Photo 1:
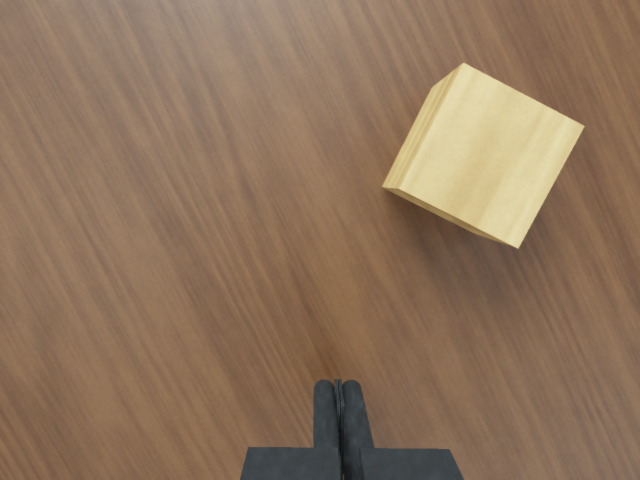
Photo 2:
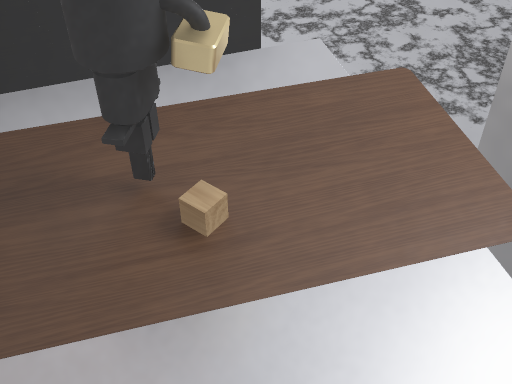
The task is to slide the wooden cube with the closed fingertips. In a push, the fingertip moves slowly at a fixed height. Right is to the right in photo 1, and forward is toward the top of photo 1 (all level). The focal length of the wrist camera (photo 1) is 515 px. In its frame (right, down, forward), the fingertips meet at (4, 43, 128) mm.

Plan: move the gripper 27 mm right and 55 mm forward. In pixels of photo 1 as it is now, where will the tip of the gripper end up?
(451, 194)

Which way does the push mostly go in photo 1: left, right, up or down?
up

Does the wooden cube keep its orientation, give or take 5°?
Yes.
